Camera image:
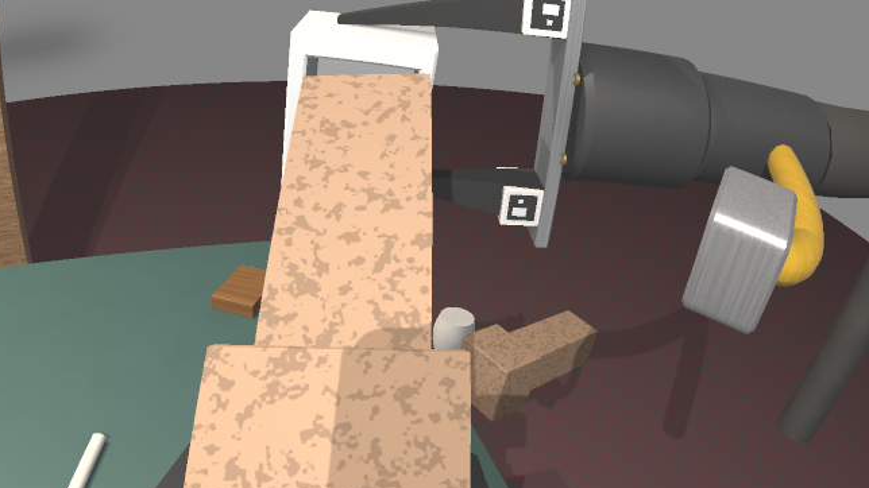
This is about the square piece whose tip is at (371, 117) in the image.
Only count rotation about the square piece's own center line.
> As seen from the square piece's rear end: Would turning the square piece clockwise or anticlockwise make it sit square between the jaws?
clockwise
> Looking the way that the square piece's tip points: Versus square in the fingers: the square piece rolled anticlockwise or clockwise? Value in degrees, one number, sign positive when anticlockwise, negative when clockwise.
8.9
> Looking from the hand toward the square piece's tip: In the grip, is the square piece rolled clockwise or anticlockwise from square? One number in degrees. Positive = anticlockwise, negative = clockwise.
8.9
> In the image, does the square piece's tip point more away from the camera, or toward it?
away
